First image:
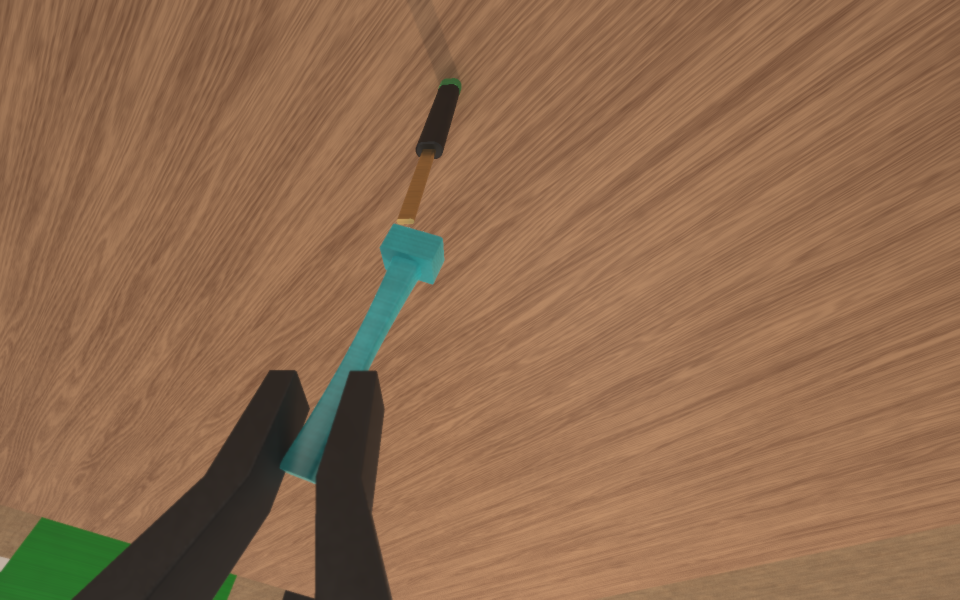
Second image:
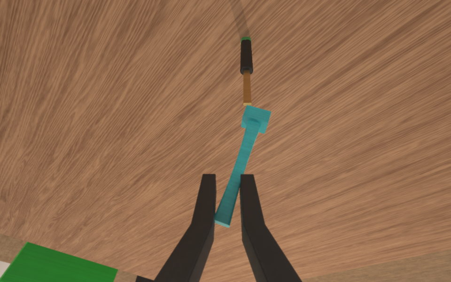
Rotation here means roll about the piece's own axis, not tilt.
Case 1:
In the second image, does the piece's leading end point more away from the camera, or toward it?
Away
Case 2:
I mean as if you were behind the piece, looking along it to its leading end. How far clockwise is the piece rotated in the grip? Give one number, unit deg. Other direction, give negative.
+2.2
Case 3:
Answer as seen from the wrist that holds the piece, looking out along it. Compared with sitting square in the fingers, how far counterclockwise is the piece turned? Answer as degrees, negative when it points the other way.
-2.2
